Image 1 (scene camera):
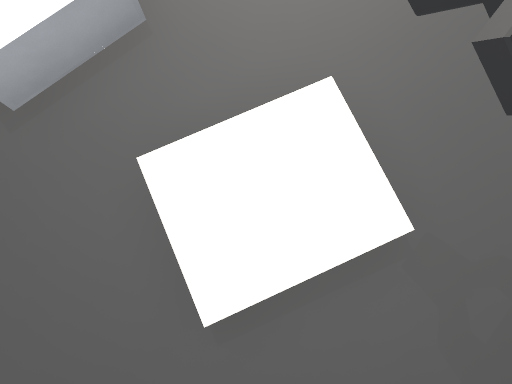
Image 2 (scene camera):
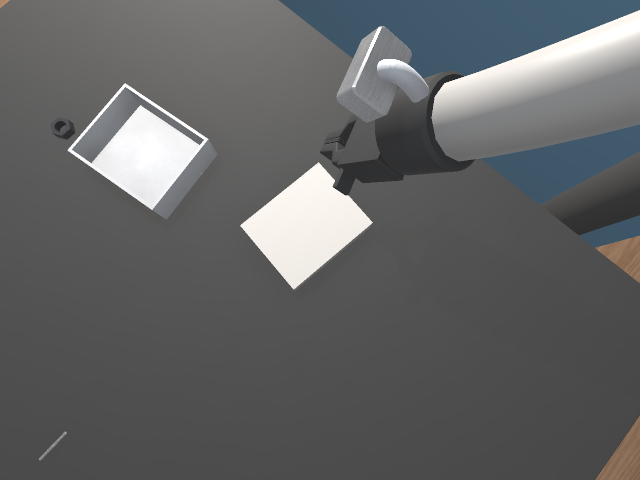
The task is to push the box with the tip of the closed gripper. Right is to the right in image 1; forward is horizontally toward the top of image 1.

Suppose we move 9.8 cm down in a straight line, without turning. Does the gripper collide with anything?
No.
